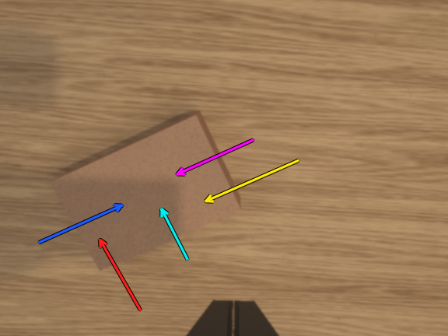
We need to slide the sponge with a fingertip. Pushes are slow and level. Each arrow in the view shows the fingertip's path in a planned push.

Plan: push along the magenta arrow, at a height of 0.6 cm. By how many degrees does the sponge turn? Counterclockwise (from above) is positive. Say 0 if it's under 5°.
0
